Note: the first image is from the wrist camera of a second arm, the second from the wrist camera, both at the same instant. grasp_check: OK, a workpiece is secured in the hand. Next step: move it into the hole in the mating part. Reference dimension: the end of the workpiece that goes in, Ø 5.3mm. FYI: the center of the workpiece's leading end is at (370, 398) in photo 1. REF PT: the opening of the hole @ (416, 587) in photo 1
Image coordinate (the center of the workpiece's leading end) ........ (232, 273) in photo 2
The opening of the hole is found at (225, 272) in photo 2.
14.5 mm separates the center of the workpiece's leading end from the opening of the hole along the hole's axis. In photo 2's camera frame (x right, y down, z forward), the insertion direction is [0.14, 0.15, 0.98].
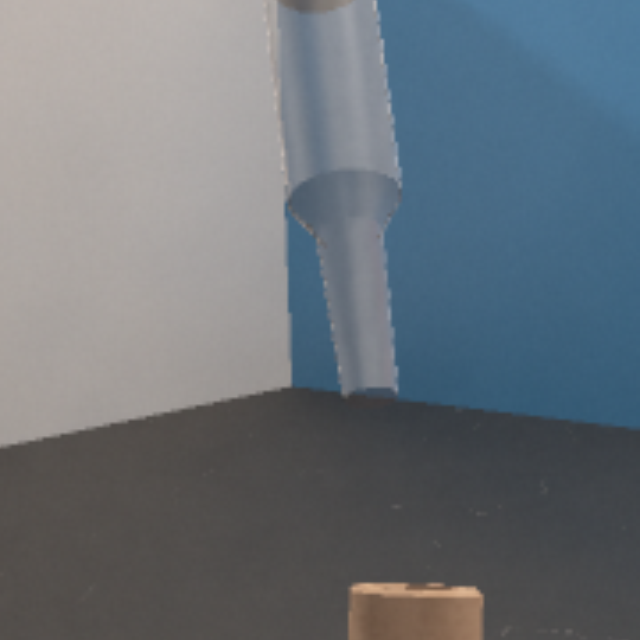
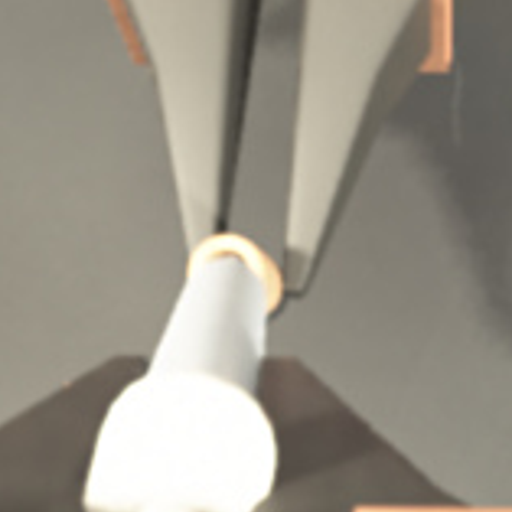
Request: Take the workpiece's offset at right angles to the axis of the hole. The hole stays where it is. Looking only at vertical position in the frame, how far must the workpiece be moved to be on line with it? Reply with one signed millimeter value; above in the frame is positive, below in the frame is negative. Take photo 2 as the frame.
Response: +2 mm
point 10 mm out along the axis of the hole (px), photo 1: (421, 457)
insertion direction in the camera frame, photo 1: [-0.04, 1.00, 0.09]
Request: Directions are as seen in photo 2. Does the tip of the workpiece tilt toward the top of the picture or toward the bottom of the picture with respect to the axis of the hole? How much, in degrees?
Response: up, 17°
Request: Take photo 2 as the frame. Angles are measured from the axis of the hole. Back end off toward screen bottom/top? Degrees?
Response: Toward screen bottom, 17°
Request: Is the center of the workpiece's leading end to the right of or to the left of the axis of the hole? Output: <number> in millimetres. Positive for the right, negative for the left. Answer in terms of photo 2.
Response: 4
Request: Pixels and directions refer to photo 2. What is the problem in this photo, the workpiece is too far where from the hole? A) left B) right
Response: B
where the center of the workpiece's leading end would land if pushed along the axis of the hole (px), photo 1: (364, 583)
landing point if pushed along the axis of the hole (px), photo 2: (254, 286)
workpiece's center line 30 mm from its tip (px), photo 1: (326, 55)
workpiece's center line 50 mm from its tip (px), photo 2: (208, 367)
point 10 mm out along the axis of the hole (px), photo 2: (208, 262)
